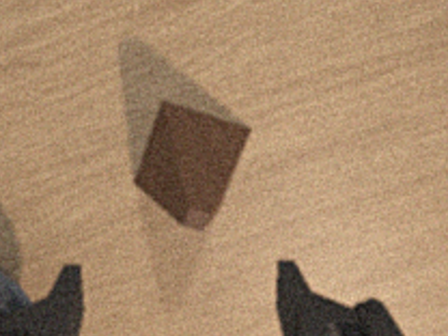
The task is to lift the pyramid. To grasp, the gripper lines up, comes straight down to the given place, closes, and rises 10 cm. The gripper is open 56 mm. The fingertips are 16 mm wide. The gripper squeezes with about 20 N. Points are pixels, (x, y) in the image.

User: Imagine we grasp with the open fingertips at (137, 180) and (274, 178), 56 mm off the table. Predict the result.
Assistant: It slips out as the fingers close.
